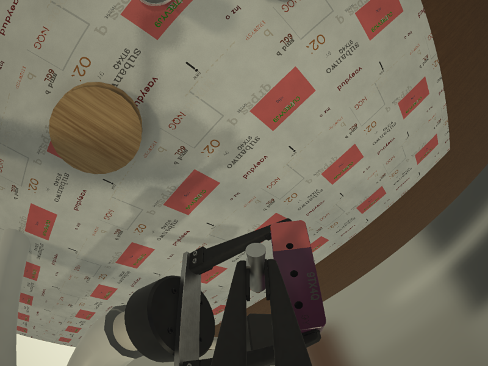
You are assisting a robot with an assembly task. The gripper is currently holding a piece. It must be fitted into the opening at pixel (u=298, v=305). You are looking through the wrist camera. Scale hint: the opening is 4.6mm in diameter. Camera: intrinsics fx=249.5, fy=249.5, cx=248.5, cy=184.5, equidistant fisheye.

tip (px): (258, 290)
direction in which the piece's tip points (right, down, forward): [0.06, 0.86, 0.50]
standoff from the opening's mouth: 0.5 mm
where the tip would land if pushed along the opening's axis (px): (258, 290)
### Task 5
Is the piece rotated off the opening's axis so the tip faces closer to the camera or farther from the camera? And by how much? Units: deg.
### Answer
closer, 10.9 degrees
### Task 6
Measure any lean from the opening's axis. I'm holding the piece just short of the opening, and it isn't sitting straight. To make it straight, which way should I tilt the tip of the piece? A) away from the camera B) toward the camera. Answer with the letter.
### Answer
A
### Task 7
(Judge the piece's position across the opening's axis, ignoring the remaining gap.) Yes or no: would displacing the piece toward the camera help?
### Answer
Yes
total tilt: 11.4 degrees
